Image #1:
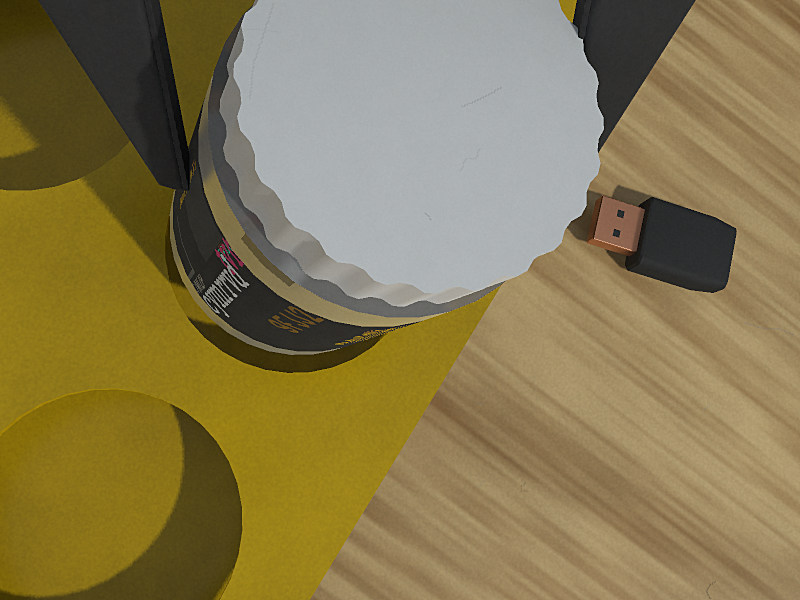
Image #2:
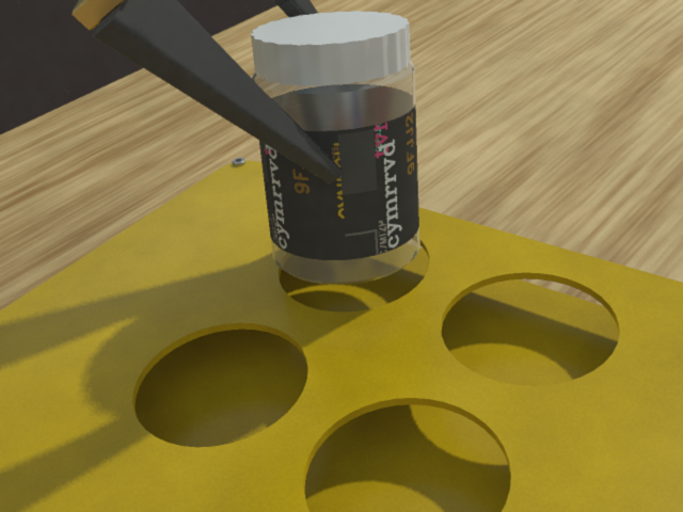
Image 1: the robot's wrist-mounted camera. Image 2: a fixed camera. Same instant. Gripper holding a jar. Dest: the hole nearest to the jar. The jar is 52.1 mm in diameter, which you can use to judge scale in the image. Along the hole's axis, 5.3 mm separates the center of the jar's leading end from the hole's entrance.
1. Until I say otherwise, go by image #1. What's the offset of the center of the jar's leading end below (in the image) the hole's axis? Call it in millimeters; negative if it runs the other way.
-1.9

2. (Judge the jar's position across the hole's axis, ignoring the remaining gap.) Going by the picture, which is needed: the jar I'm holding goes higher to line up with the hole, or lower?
lower

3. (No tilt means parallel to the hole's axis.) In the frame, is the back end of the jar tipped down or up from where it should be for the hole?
down

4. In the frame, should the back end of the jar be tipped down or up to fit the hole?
up

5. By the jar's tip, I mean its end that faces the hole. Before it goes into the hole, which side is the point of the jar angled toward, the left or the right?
It's angled toward the left.
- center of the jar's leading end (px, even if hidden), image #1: (296, 231)
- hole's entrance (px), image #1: (295, 246)
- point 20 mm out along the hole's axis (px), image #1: (301, 221)
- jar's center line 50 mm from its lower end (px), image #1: (365, 163)
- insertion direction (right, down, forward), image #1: [-0.18, 0.18, 0.97]
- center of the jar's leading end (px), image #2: (346, 252)
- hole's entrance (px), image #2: (353, 263)
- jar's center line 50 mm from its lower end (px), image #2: (336, 115)
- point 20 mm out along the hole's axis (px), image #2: (346, 216)
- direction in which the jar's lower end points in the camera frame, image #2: [0.07, 0.89, 0.44]
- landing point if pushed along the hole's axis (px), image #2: (348, 264)
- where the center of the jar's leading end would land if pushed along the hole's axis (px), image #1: (295, 238)

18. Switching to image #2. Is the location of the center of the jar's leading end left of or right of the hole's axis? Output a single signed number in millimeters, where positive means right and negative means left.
-1.9

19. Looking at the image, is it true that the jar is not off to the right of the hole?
Yes
